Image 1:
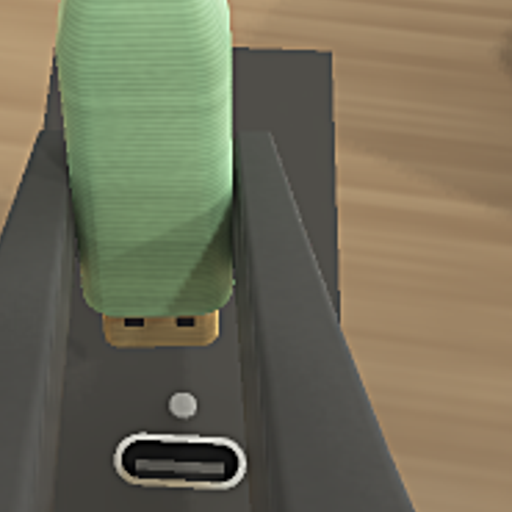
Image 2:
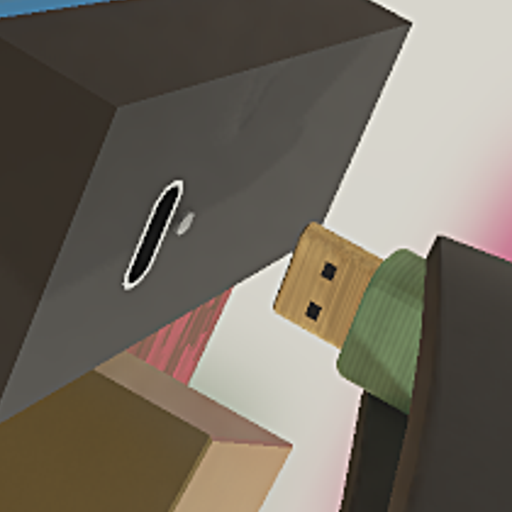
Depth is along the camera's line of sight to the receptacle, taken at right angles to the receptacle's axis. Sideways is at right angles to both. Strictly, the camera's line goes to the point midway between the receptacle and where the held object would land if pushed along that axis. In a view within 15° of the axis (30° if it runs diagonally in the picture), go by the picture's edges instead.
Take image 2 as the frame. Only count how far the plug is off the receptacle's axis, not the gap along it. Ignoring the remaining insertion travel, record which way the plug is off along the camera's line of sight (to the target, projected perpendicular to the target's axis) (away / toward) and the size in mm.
Away, 3.2 mm

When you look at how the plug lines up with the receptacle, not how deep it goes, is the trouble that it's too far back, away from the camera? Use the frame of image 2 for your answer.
Yes

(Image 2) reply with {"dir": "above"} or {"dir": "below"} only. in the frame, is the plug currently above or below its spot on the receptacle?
{"dir": "above"}

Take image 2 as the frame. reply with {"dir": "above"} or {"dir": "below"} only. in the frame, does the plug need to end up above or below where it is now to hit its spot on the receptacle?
{"dir": "below"}

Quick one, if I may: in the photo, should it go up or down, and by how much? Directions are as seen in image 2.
Down, 3.5 mm

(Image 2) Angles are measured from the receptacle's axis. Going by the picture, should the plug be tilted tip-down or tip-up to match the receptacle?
tip-up
